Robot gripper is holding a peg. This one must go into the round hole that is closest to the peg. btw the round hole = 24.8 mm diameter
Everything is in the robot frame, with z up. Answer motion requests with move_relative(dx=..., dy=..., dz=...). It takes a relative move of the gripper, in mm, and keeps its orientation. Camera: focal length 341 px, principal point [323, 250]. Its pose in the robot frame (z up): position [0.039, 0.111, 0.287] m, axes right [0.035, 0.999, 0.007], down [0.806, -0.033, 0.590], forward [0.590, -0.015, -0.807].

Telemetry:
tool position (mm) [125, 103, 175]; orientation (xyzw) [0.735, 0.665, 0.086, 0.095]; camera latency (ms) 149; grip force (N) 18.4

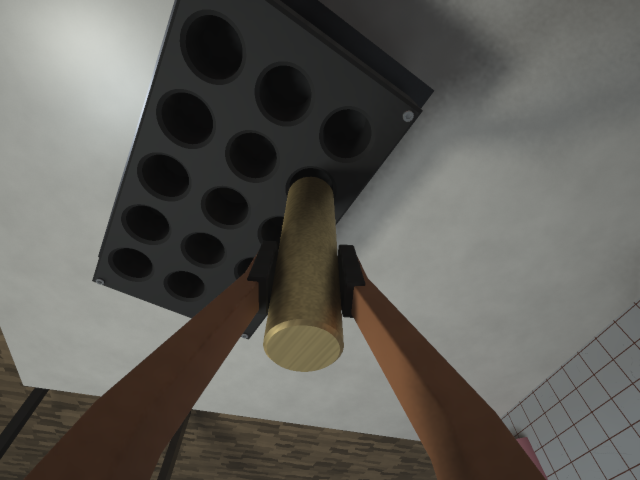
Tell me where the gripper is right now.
[125, 103, 175]
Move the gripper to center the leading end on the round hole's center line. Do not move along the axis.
move_relative(dx=0, dy=0, dz=0)
